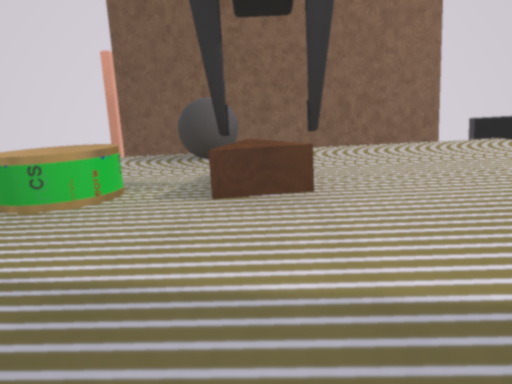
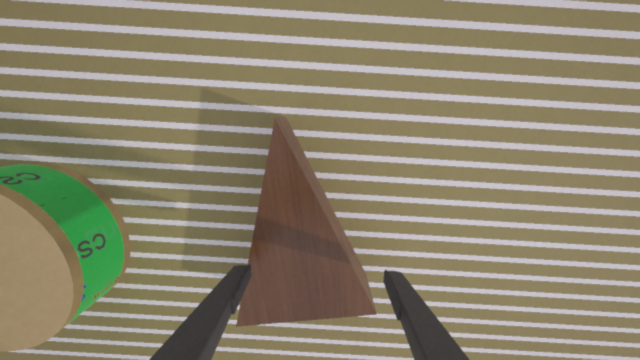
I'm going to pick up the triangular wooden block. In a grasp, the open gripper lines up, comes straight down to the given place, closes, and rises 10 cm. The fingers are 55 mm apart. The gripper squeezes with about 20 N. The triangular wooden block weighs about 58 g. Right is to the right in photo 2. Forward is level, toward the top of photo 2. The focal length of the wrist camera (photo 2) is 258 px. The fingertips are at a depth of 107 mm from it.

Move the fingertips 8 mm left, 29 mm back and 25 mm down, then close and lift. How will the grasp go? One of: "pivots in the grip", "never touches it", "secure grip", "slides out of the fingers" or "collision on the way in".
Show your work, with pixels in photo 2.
Open fingertips: (252, 291) and (354, 294)
Their height above the table: 13 mm
Way in: a finger hits the triangular wooden block at (240, 321).
Answer: collision on the way in

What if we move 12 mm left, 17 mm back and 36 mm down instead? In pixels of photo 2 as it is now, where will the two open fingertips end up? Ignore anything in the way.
(248, 259) and (346, 263)
